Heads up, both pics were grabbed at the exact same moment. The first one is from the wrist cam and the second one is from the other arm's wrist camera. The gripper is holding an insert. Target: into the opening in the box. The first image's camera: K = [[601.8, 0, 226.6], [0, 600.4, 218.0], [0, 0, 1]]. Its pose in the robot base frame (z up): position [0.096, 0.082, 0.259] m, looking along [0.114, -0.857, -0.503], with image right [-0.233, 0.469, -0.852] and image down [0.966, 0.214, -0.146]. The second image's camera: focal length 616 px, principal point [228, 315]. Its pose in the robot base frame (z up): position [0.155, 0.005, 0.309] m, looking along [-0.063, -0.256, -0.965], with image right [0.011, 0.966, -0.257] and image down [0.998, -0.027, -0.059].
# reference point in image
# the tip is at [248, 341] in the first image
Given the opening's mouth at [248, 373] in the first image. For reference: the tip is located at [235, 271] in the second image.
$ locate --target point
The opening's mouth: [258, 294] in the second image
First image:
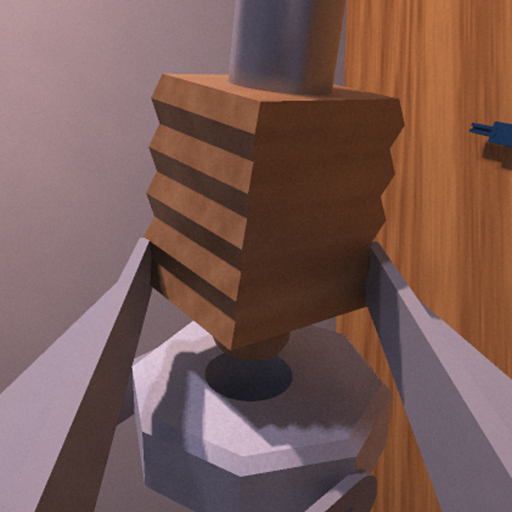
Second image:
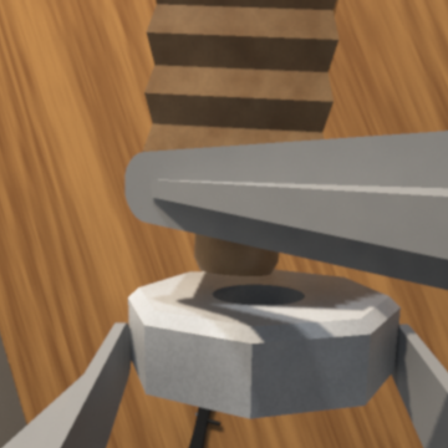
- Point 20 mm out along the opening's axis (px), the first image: [250, 292]
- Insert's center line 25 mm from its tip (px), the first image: [260, 240]
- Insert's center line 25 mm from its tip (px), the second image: [242, 150]
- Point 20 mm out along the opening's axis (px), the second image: [260, 196]
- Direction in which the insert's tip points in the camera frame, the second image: [-0.06, 0.98, 0.19]
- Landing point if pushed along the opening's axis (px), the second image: [235, 289]
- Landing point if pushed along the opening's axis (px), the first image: [248, 356]
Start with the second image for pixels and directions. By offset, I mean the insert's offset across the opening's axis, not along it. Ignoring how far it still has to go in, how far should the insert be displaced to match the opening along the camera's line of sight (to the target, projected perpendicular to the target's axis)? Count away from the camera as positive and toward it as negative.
-4.3 mm
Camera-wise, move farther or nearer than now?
Nearer
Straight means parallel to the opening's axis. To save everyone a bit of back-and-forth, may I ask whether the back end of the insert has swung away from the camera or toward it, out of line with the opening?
Away
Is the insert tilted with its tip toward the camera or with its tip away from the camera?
It's tilted 4° with its tip toward the camera.
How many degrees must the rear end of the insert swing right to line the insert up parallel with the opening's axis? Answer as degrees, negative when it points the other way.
-3
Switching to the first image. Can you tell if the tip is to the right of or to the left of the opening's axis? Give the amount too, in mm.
0.2 mm left
